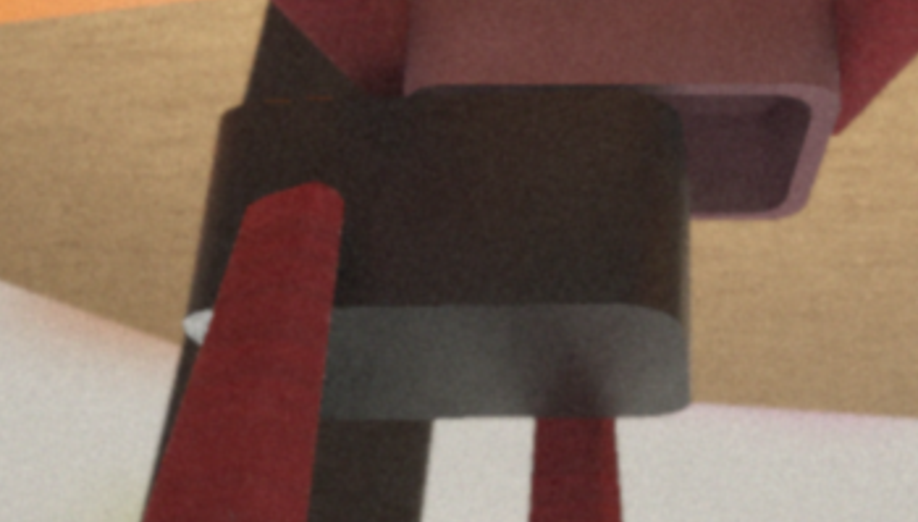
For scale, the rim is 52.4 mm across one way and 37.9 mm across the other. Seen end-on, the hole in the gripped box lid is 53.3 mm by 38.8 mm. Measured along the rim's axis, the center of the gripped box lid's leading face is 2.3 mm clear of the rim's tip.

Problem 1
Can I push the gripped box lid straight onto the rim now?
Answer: Not yet. Tilt the gripped box lid's back end 2° away from the camera, pivoting on its leading end. Twist it 5° clockwise, as seen from its back end. Shift the gripped box lid 19 mm right and 3 mm towards the camera. Then guide it straight on.

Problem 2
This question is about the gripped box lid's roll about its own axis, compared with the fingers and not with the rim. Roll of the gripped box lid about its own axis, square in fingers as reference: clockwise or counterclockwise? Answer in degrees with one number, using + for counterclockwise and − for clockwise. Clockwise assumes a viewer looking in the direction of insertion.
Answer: -25

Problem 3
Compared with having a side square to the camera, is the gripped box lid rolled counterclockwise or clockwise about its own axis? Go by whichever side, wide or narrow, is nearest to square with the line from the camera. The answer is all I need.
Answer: counterclockwise
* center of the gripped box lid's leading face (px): x=473, y=181
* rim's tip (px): x=622, y=160
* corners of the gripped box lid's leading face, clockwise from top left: x=196, y=101, x=680, y=85, x=693, y=245, x=319, y=252
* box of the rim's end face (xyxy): [394, 84, 849, 220]
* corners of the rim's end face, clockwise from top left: x=394, y=84, x=849, y=84, x=801, y=220, x=445, y=220
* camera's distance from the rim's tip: 14.8 cm
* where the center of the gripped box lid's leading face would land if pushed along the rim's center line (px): x=474, y=165
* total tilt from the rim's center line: 2°
